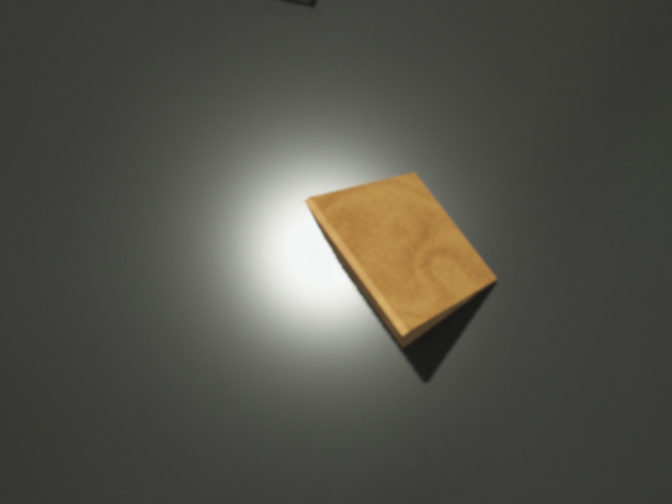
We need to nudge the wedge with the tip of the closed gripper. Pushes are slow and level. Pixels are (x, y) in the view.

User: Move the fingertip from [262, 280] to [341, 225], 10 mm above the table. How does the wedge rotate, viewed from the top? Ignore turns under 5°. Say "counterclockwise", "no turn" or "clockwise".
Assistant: clockwise
